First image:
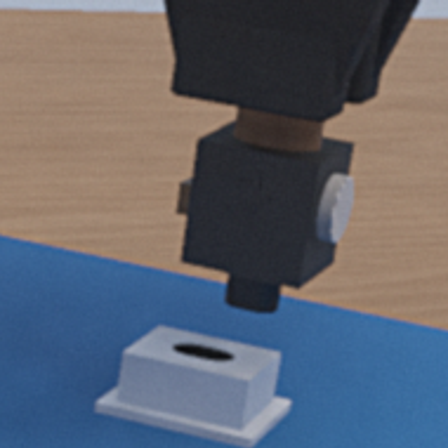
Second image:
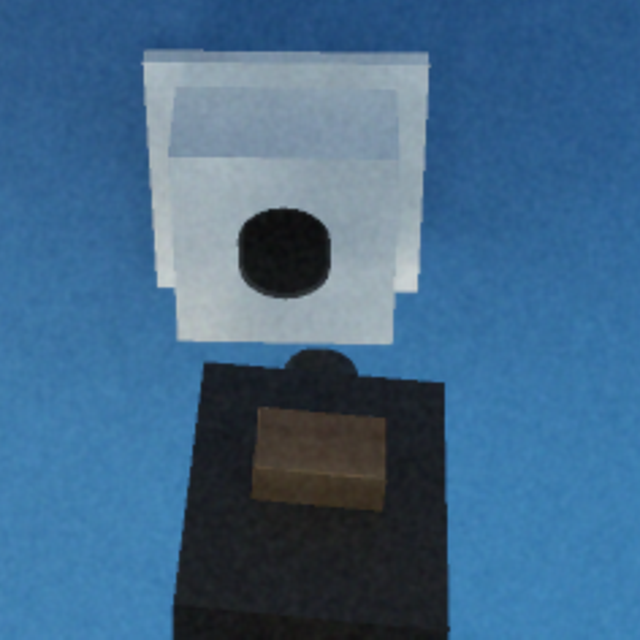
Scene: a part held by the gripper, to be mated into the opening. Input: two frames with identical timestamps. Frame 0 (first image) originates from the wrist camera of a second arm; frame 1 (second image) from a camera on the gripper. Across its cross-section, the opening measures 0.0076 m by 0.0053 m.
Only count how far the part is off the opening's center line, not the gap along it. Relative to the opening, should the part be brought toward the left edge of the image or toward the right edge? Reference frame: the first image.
It should be brought toward the left edge.
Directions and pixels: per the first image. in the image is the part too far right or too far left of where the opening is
too far right
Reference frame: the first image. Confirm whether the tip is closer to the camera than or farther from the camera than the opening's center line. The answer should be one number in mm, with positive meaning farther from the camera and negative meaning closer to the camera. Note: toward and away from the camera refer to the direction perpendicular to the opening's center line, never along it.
1.1
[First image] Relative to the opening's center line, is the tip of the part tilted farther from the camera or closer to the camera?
farther
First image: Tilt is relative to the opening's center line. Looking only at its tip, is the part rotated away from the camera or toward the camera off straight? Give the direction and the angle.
Away from the camera, 2°
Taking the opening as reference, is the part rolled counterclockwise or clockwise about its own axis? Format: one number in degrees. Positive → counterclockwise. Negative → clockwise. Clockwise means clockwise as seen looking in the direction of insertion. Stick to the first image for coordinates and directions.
-3
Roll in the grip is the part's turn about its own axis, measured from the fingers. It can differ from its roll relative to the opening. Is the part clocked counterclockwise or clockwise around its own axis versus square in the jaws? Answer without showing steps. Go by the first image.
clockwise
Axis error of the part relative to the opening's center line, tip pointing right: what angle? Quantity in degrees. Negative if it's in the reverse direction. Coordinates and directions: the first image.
1
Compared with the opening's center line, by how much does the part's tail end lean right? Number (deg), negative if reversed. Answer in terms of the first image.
-1
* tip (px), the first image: (250, 306)
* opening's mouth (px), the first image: (203, 352)
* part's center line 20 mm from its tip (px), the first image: (276, 145)
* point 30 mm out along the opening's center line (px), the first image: (241, 110)
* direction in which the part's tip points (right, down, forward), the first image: [-0.09, 0.88, 0.47]
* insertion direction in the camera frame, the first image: [-0.11, 0.89, 0.44]
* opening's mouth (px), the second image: (284, 254)
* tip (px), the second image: (319, 384)
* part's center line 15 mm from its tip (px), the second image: (307, 607)
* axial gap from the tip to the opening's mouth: 6.4 mm
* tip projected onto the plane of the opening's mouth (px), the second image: (320, 304)
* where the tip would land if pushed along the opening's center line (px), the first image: (242, 355)
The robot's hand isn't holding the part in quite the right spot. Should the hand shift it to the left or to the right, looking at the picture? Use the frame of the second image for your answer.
It should shift it to the left.
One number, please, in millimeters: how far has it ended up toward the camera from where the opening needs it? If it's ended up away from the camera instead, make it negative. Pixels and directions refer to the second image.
-4.5 mm
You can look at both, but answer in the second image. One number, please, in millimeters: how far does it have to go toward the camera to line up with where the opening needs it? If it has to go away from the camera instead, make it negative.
+4.5 mm
